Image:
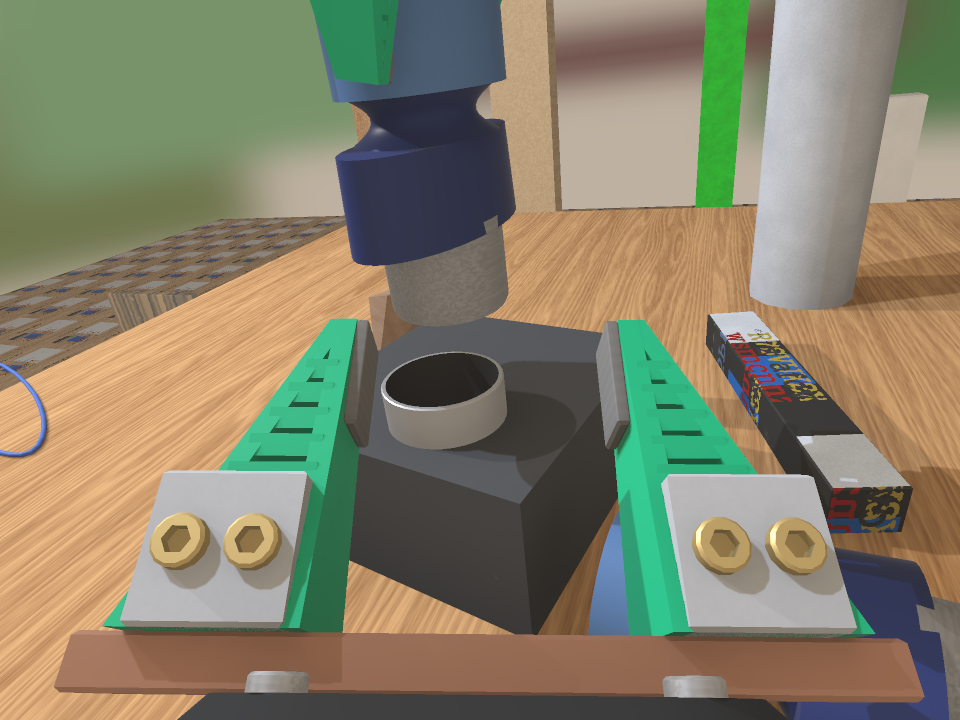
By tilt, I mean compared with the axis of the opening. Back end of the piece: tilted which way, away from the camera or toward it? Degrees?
Toward the camera, 2°

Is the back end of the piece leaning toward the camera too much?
Yes

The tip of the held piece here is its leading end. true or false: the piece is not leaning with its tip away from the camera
false

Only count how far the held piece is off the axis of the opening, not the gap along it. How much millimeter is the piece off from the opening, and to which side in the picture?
5.6 mm to the right

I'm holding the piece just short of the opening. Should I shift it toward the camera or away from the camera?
I should shift it away from the camera.

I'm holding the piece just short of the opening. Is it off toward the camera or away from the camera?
It's off toward the camera.

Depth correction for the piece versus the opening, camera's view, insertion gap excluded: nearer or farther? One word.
farther
